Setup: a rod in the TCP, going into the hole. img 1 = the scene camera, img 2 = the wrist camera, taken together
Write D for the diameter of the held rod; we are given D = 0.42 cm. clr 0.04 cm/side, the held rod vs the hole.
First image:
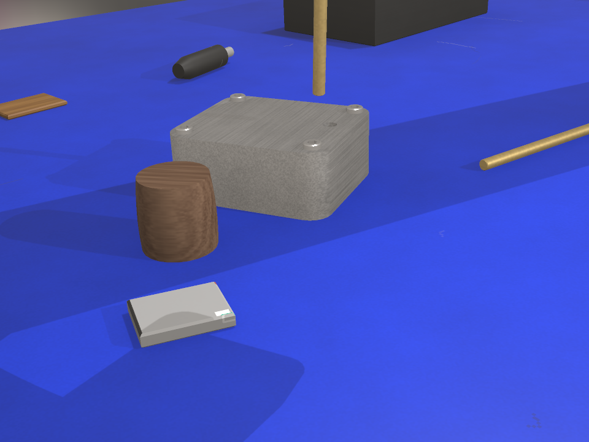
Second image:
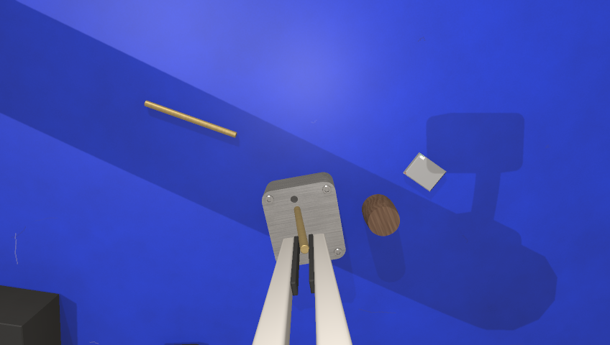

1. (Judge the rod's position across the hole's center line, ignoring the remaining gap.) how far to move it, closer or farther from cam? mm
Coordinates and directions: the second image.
closer, 2.4 mm

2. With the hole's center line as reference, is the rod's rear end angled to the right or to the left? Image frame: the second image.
Right

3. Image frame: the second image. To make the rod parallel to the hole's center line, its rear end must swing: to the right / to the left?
Left

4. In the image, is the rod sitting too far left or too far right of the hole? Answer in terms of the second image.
Right

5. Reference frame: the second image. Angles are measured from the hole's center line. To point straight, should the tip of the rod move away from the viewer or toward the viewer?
toward
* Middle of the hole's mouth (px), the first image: x=329, y=124
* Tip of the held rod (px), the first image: x=318, y=93
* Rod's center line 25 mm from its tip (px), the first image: x=320, y=20
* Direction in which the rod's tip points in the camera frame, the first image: [0.00, 0.84, 0.54]
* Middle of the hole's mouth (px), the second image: x=294, y=199
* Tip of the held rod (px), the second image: x=297, y=209
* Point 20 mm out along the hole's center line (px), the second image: x=292, y=210
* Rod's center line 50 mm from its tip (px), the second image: x=302, y=238
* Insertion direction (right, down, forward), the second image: [0.01, -0.27, 0.96]
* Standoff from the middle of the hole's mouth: 10.9 mm
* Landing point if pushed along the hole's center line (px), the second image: x=297, y=203
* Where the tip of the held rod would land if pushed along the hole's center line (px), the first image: x=319, y=125

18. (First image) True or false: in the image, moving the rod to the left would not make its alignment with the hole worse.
False

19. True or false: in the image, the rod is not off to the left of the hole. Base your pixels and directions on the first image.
False
